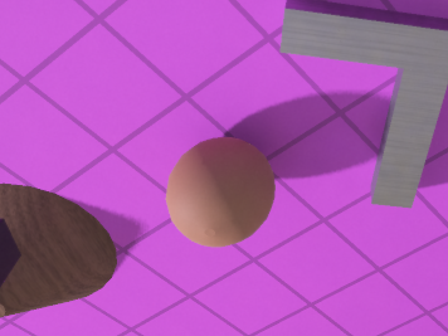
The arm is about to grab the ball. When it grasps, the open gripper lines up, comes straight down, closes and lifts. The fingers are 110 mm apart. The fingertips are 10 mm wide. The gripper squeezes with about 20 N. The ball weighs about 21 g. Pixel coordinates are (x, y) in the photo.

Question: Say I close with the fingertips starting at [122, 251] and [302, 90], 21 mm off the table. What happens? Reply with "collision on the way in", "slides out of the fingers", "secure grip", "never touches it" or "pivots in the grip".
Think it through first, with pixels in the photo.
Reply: Way in: clear.
The fingers overlap it by 18 mm from their tips.
Width at the pads: 38 mm
Once gripped, the pads press on it about 15° from head-on.
Weight: about 21 g
Center of mass: [222, 190], 9 mm horizontally from the middle of where it's gripped
The pads can hold that.
Answer: secure grip
